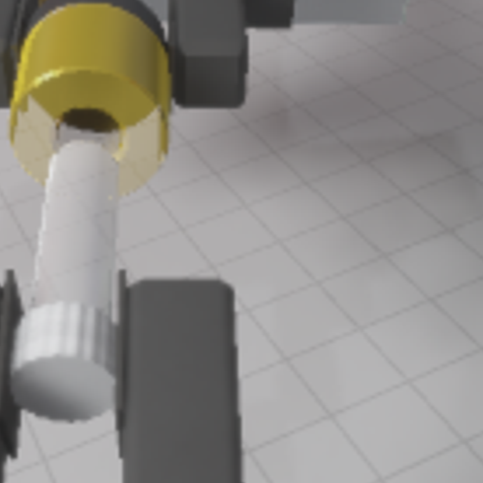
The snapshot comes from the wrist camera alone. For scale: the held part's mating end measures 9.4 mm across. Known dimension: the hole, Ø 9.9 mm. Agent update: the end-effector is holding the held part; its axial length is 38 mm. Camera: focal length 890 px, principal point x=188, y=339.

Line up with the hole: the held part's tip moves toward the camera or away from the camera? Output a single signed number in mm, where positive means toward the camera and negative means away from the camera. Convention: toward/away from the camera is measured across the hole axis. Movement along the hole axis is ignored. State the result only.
-3.4

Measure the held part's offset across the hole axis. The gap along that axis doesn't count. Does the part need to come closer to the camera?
No.

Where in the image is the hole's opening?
x=89, y=139

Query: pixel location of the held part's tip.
x=85, y=166

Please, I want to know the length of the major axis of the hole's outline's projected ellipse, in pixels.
68 px

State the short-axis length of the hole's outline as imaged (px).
55 px

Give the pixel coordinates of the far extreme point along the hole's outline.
x=86, y=166

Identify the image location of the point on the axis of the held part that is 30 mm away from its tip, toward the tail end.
x=69, y=331

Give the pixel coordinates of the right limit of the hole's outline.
x=123, y=143

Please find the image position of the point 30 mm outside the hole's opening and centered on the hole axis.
x=76, y=284

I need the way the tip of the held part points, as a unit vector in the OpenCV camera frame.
[-0.02, -0.75, 0.66]

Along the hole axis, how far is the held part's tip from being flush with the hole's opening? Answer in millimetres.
11.0 mm

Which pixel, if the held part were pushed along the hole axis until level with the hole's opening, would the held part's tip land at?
x=89, y=119
